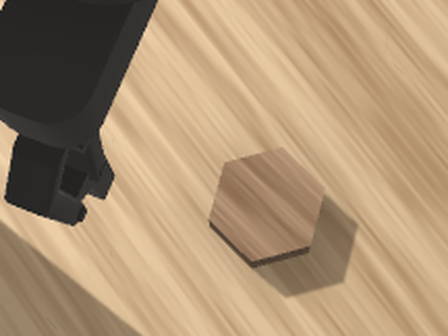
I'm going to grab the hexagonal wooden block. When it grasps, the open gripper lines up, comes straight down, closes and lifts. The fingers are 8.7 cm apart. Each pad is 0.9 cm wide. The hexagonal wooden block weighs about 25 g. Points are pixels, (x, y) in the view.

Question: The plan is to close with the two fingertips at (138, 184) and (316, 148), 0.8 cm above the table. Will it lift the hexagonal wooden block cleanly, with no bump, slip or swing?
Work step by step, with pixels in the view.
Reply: Way in: clear.
The fingers overlap it by 1.2 cm from their tips.
They only catch its edge, so the first finger pushes it aside.
Answer: No
